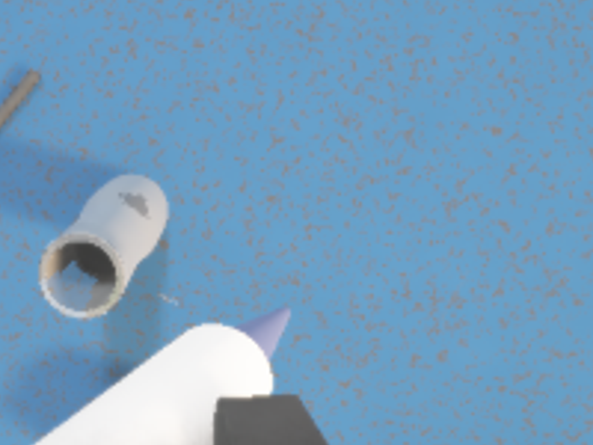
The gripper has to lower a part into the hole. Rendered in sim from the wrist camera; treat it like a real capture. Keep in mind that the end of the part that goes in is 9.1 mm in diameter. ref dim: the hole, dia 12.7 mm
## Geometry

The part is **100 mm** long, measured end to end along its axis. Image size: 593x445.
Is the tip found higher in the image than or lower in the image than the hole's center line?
Lower
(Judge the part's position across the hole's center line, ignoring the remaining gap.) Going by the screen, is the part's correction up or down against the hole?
The correction is up on the screen.
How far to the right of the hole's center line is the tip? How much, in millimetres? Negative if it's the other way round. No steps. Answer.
33.5
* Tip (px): (284, 312)
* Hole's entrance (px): (80, 276)
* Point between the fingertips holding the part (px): (92, 435)
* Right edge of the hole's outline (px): (116, 278)
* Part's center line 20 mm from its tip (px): (244, 350)
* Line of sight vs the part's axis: 21°
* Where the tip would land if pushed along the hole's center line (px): (279, 292)
